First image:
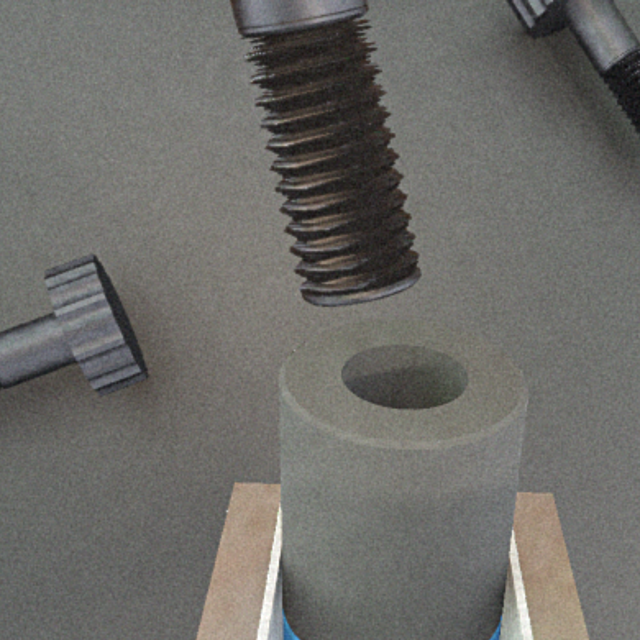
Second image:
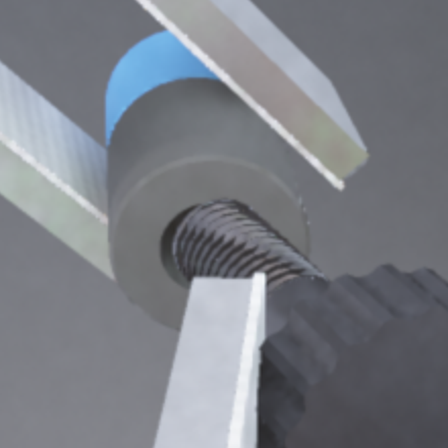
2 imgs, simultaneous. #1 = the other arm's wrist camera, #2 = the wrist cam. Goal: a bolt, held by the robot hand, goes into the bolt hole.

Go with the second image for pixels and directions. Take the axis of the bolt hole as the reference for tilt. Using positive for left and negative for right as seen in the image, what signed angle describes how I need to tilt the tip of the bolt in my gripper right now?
-18°
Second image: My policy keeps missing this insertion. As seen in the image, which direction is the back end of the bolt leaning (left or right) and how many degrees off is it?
Right, 18 degrees
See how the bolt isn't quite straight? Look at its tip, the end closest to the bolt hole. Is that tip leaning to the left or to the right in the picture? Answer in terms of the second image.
Left
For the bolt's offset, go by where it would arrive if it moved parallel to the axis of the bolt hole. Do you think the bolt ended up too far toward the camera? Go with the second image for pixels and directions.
Yes
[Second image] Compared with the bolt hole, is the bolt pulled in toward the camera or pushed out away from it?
Pulled in
